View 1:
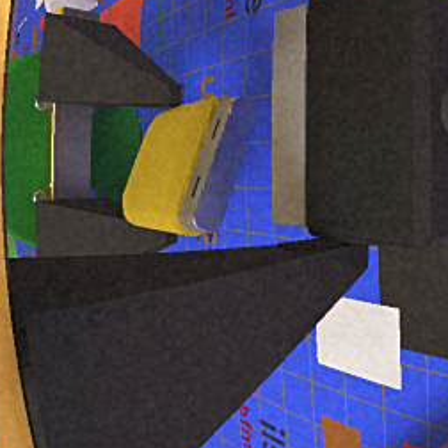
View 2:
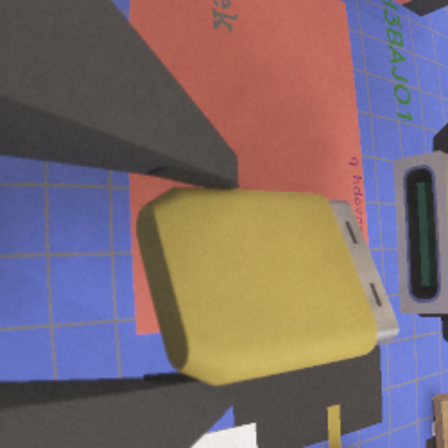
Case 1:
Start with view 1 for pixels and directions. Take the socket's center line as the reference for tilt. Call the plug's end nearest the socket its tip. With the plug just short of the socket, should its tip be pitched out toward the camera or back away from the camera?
Back away from the camera

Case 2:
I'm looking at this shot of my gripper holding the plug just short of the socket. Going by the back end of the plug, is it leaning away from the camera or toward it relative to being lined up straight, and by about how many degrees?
Away from the camera, 6.6°

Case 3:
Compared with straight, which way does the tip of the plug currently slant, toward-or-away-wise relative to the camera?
Toward the camera

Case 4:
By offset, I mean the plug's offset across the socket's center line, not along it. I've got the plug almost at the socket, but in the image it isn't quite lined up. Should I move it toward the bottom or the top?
top

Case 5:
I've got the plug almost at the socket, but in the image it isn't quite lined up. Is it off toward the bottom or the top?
bottom

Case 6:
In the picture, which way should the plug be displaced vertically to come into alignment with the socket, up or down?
Up

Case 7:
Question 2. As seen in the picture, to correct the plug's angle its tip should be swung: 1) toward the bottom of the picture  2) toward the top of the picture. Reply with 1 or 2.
1

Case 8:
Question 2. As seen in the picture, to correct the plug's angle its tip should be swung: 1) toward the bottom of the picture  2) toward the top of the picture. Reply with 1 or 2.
1
